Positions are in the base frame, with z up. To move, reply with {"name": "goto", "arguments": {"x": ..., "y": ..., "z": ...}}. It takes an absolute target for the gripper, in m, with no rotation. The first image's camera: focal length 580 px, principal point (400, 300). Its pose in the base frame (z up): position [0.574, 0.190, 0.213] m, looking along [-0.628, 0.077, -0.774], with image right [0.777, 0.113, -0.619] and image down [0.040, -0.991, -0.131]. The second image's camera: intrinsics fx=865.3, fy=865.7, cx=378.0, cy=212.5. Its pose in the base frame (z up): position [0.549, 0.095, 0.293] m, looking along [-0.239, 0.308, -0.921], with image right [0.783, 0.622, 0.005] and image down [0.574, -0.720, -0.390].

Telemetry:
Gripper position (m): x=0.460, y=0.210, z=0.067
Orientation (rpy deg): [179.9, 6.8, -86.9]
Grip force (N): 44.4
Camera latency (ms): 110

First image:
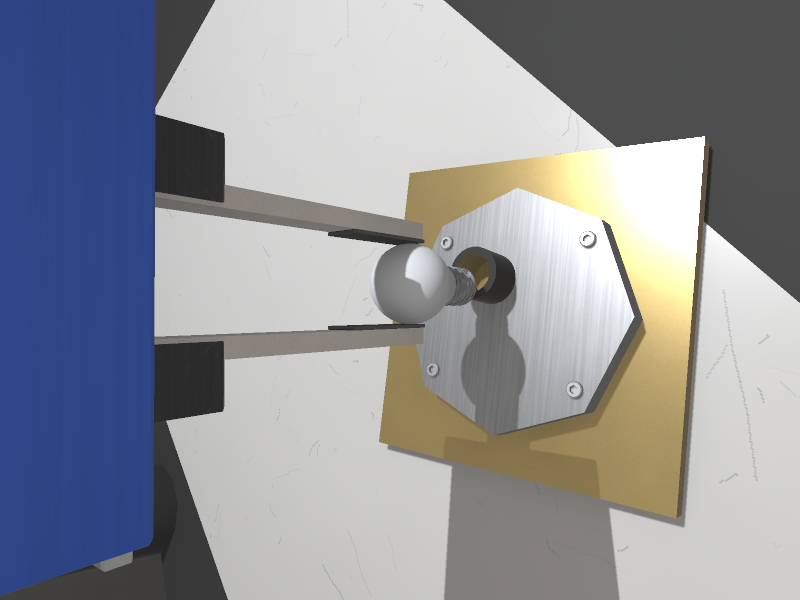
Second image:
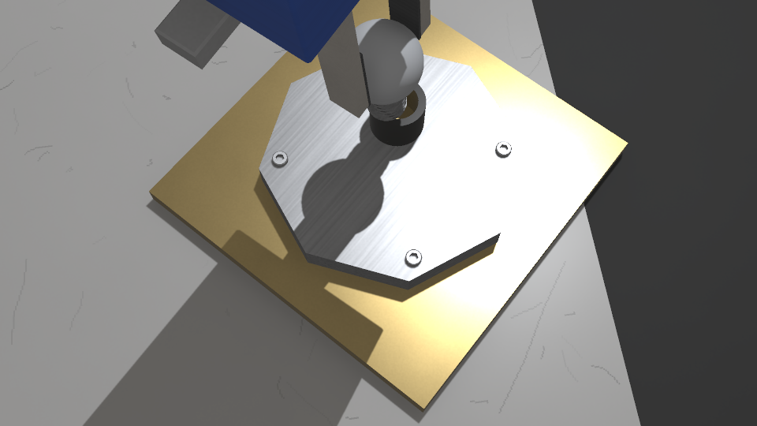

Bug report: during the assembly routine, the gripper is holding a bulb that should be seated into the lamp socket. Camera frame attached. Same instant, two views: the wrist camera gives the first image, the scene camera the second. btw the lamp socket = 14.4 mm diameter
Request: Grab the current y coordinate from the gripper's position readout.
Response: 0.210 m
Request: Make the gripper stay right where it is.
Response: {"name": "goto", "arguments": {"x": 0.460, "y": 0.210, "z": 0.067}}
